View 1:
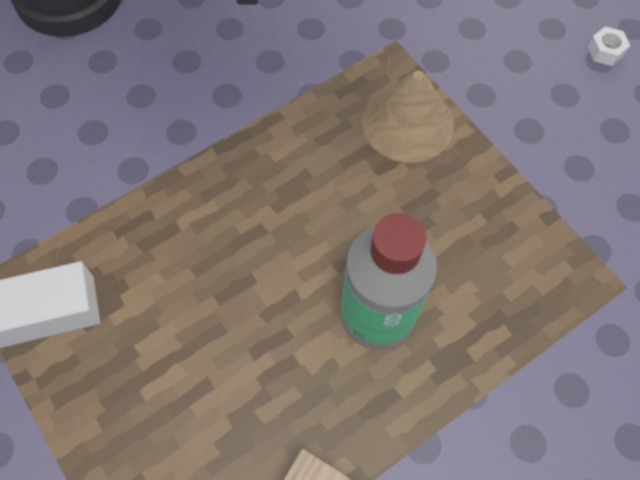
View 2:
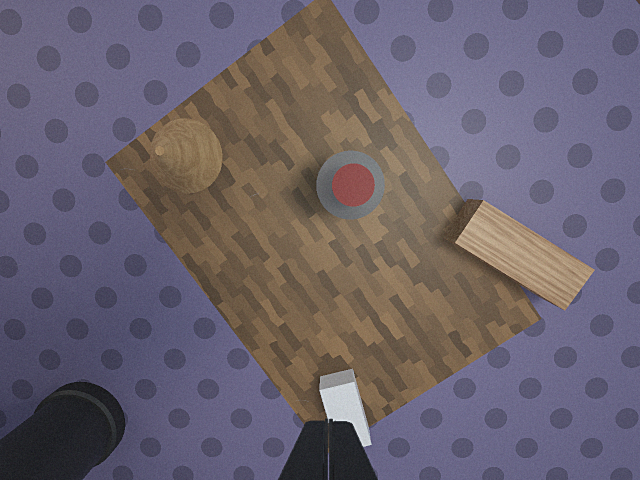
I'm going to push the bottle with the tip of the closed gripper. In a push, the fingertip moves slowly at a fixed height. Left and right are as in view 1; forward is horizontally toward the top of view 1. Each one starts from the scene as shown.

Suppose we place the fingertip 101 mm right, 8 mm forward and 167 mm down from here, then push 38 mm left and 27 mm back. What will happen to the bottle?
It starts to tip over.

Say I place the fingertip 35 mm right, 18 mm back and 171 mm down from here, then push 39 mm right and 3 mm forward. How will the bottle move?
It starts to tip over.
